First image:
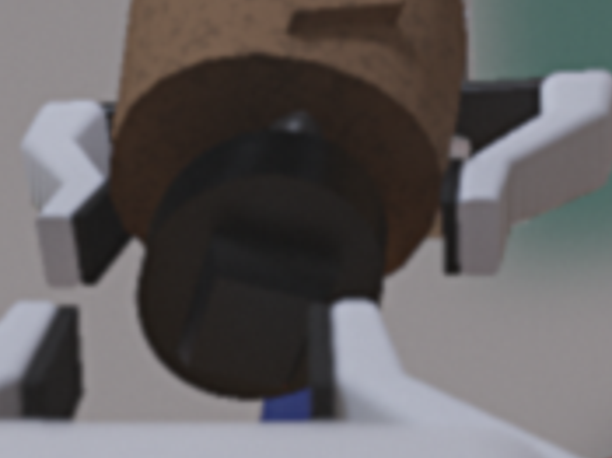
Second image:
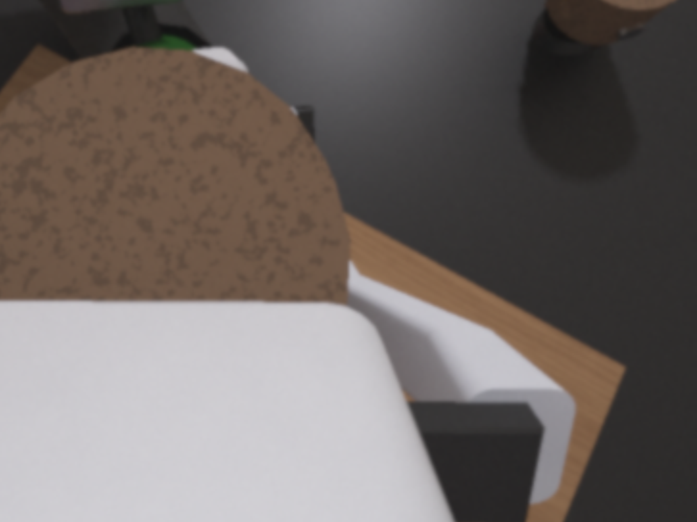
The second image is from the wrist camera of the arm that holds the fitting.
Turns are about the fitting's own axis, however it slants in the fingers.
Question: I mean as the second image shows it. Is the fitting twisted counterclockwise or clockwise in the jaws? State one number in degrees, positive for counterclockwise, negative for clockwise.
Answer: 23
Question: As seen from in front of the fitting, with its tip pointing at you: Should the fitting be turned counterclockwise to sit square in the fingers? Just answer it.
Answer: Yes
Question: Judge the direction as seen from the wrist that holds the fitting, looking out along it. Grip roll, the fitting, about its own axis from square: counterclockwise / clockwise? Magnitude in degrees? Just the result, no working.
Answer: Counterclockwise, 23 deg
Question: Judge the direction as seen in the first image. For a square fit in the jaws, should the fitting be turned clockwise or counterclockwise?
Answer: Counterclockwise
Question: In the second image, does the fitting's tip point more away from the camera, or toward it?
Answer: Away
